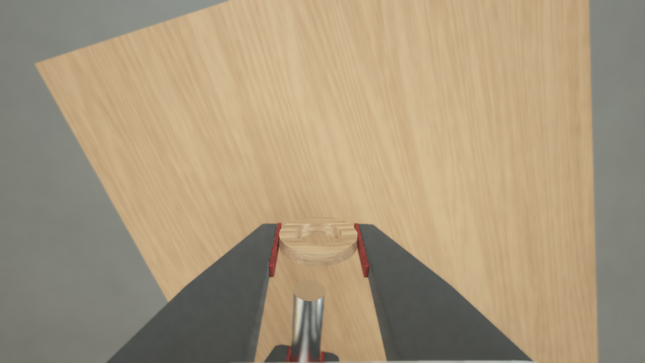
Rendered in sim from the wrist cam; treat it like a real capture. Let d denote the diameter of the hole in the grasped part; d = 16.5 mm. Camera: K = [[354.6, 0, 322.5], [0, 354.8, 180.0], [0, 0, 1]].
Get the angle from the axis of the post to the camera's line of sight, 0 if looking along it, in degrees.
53°
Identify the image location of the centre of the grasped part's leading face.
[318, 245]
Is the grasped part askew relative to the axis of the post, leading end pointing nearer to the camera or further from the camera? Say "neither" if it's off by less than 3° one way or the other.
neither
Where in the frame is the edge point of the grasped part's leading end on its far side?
[319, 227]
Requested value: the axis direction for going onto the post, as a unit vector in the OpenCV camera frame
[-0.06, 0.94, 0.34]
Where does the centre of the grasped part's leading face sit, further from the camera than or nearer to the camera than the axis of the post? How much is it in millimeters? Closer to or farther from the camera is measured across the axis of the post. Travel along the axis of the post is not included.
Nearer, 1.9 mm
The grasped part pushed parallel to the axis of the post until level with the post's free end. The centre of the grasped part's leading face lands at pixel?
[314, 293]
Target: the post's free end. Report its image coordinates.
[309, 290]
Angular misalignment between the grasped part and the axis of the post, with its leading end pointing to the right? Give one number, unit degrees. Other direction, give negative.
3
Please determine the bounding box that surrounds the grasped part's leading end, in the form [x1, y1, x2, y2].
[279, 227, 356, 266]
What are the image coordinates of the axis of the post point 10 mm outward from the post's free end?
[310, 267]
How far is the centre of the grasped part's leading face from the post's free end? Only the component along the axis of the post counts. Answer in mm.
20.9 mm
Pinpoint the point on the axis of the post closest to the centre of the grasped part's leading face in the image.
[312, 241]
